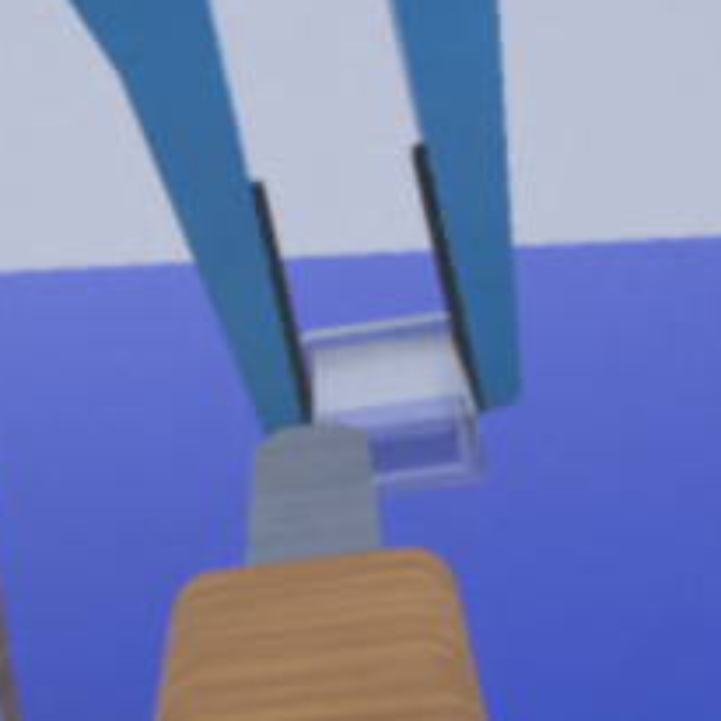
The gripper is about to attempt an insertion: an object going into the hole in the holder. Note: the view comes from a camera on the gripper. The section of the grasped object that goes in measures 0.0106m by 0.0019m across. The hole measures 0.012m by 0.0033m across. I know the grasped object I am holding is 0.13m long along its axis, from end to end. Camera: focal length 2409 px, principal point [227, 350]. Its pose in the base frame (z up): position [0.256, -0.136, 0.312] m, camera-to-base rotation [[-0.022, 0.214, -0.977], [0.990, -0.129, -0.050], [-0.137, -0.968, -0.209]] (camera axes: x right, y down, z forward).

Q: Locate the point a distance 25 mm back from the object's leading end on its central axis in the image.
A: [312, 499]
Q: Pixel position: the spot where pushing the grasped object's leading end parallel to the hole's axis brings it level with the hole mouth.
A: [309, 399]
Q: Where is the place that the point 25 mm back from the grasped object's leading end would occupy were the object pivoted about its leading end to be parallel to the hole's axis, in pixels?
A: [314, 505]
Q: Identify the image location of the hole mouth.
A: [400, 457]
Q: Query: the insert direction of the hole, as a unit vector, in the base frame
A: [-1.00, 0.00, 0.01]
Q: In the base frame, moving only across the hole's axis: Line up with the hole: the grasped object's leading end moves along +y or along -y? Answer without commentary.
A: +y
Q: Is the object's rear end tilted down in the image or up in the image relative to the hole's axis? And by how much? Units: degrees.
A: 1° up
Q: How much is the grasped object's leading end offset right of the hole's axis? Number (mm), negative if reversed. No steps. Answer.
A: -9
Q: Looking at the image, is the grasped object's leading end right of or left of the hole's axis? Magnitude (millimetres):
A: 9 mm left
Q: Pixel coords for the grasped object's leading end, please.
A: [310, 429]
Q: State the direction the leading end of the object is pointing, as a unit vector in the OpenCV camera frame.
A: [0.03, -0.20, 0.98]
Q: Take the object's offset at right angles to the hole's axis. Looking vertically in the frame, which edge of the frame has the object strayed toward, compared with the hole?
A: The top edge
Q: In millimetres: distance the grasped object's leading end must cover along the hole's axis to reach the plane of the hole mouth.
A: 12 mm
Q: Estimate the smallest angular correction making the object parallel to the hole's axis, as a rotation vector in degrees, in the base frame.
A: [0, 1, 0]
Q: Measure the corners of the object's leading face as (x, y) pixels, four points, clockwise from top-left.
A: [281, 428], [339, 421], [340, 431], [282, 438]
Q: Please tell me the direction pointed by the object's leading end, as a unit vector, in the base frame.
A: [-1.00, 0.00, -0.01]
